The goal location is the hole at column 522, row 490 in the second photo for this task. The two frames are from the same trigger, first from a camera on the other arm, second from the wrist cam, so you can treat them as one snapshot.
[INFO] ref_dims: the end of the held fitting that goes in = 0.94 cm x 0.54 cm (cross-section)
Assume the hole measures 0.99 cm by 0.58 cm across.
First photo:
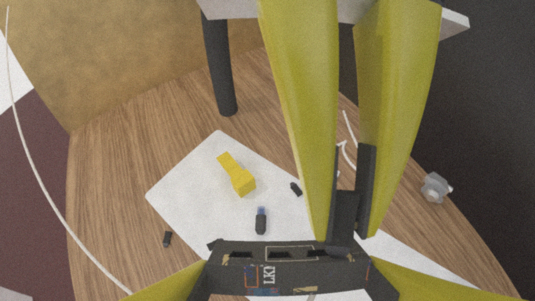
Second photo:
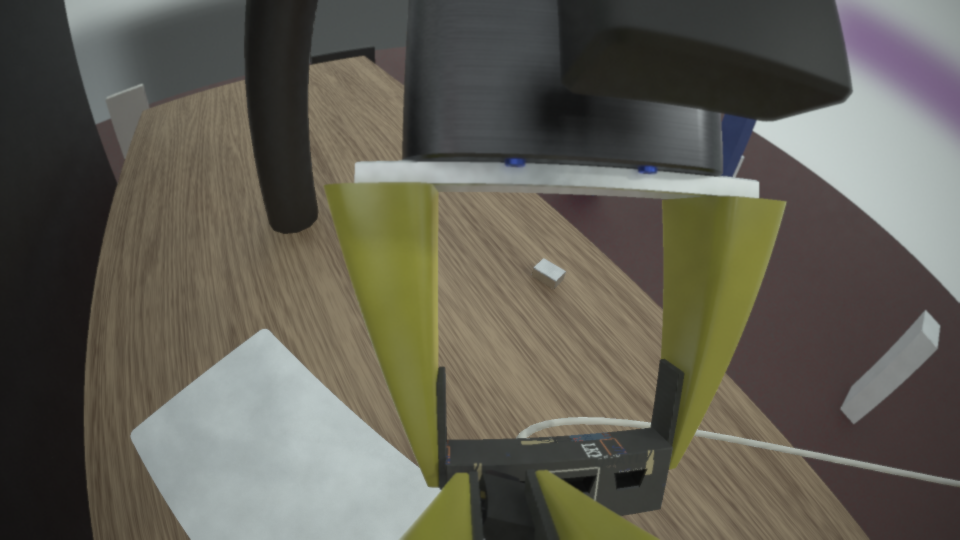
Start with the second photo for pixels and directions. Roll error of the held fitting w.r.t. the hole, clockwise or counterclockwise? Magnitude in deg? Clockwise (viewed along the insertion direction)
Clockwise, 19 deg

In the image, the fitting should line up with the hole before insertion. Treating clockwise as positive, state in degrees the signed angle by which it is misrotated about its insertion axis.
+19°

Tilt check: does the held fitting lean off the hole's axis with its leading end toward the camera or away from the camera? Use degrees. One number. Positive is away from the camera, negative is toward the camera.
+4

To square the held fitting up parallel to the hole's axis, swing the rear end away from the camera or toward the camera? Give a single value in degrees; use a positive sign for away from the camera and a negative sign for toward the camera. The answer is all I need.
+4

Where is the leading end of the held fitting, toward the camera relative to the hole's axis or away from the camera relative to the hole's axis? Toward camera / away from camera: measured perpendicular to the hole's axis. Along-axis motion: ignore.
Toward

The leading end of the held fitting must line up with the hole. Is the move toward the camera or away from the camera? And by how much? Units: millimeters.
Away, 6.9 mm
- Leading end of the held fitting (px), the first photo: (336,256)
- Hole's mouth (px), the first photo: (317,252)
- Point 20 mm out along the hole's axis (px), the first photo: (320,209)
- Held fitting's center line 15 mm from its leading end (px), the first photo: (341,224)
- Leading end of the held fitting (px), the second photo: (498,476)
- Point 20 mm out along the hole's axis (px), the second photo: (533,532)
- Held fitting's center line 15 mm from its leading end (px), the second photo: (503,503)
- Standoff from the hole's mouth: 0.5 mm
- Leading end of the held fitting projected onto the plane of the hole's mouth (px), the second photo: (498,475)
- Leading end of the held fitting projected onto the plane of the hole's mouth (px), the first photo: (336,257)

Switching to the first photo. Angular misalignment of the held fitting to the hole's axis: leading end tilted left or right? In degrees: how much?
Left, 2 deg

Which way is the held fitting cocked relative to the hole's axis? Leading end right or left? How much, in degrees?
Left, 2 deg

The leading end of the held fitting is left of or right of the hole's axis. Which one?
Right

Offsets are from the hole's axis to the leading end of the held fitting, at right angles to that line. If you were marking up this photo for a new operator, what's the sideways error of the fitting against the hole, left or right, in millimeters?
Right, 8.3 mm
